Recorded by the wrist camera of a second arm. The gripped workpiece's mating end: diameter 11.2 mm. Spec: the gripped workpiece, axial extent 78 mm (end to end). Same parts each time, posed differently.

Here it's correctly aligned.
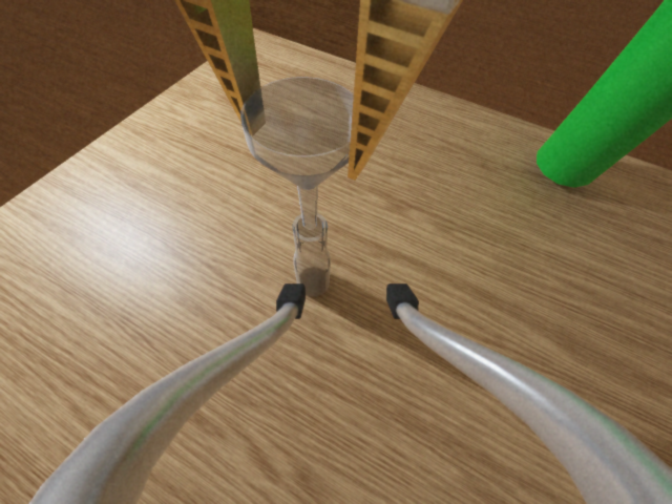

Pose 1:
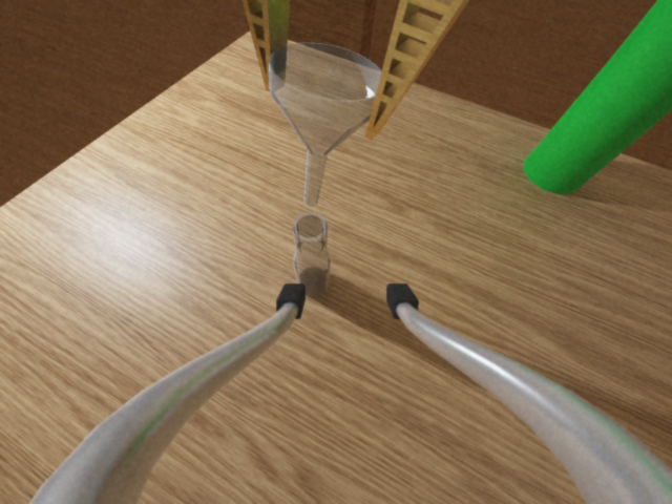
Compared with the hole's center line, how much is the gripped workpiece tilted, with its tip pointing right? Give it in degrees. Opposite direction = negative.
-8
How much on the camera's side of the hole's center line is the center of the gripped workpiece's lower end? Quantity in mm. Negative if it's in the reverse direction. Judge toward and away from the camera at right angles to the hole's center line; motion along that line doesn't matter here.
-12.4
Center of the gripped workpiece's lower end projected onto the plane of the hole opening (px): [311, 210]
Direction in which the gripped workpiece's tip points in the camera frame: [-0.17, 0.56, 0.81]

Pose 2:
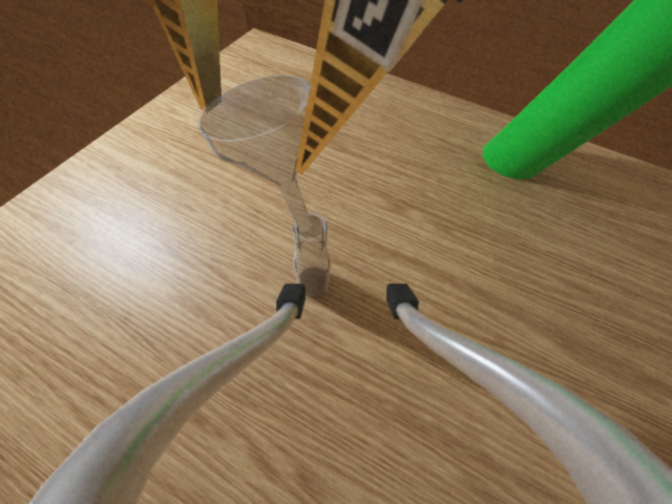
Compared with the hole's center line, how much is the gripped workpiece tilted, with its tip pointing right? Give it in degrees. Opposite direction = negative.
12
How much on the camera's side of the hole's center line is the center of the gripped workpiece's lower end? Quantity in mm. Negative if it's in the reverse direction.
1.5
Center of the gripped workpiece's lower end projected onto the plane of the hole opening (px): [305, 228]
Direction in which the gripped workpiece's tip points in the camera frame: [0.18, 0.57, 0.80]

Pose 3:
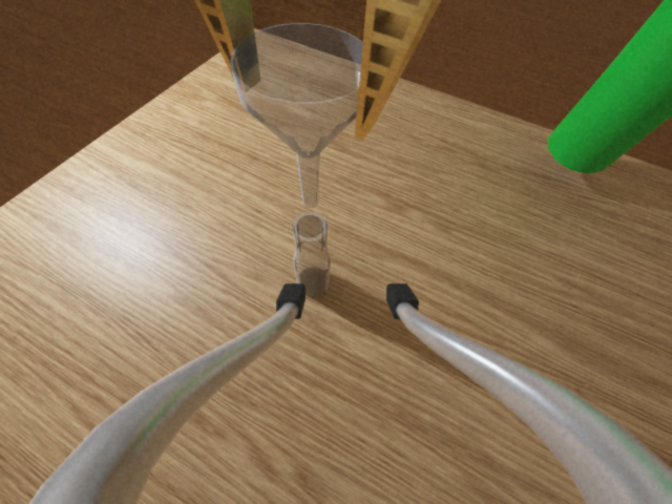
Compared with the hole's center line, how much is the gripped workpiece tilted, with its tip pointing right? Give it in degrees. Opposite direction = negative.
0
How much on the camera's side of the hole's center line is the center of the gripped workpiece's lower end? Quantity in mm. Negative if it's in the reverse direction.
-1.8
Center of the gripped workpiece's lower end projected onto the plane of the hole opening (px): [311, 223]
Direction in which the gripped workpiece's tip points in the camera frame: [-0.05, 0.48, 0.88]

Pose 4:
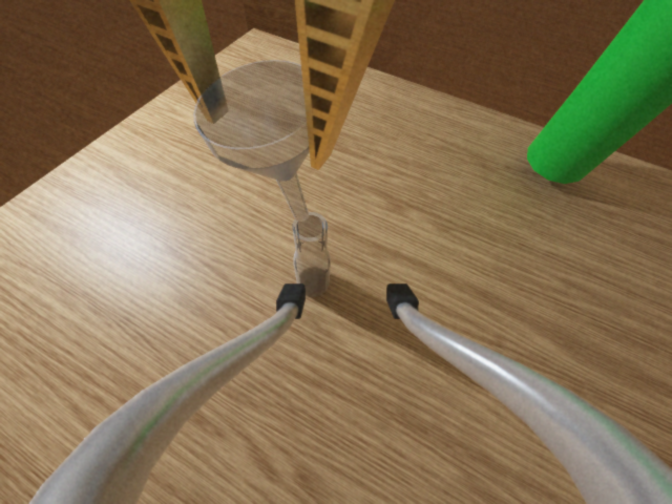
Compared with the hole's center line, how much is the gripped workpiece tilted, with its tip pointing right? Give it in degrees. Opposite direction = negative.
9
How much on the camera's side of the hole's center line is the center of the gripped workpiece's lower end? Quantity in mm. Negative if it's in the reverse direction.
-2.0
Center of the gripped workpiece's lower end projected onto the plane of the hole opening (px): [302, 224]
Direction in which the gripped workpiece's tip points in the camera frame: [0.11, 0.44, 0.89]

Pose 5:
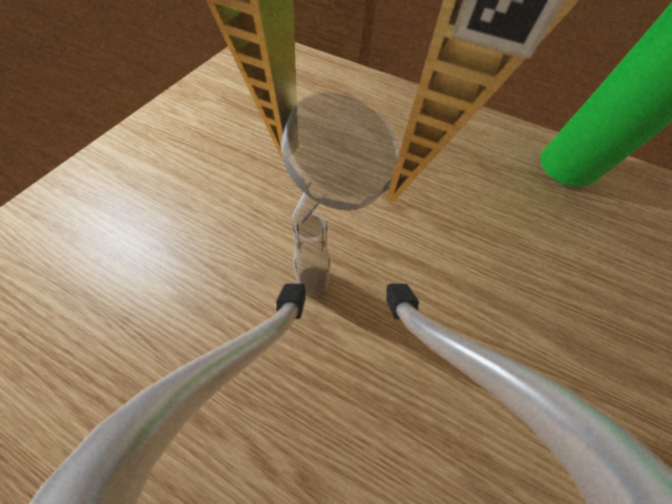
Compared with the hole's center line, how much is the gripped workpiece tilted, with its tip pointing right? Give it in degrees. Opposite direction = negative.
-17
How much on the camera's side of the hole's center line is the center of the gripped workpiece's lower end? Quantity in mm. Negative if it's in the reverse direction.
-5.2
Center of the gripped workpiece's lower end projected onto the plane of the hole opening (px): [299, 220]
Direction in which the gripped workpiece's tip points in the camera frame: [-0.36, 0.27, 0.89]

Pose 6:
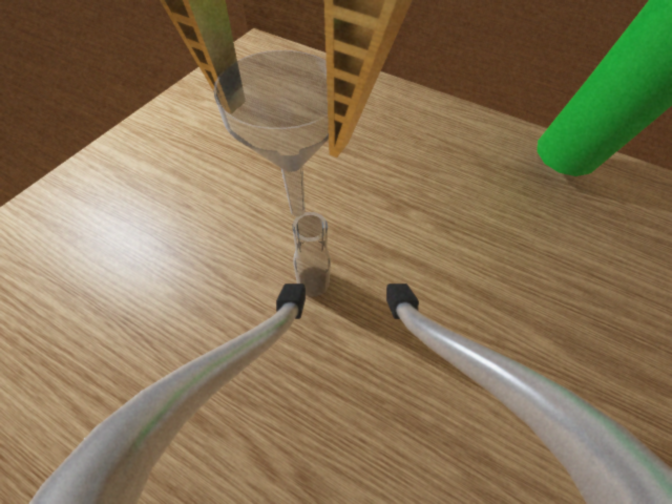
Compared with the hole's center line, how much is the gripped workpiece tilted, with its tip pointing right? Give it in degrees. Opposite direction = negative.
1
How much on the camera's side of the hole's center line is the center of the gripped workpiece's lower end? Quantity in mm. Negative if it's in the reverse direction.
-4.7
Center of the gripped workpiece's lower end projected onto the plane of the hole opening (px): [299, 221]
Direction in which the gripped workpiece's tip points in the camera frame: [-0.03, 0.48, 0.88]

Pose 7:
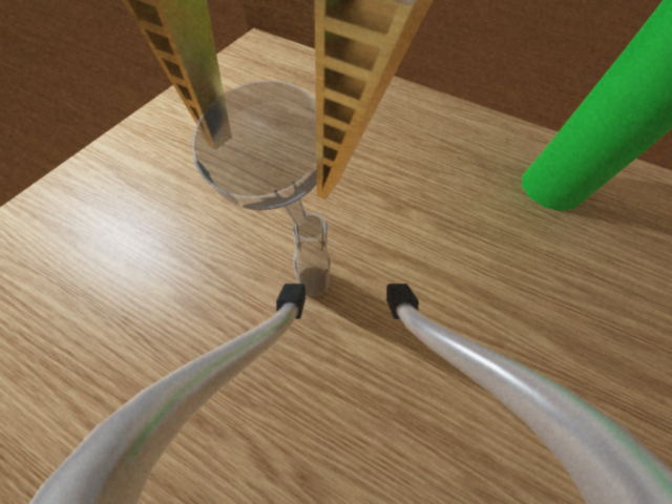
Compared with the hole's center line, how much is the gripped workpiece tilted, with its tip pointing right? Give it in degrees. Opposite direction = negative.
8
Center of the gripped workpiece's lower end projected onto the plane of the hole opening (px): [300, 226]
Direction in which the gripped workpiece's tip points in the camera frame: [0.07, 0.27, 0.96]
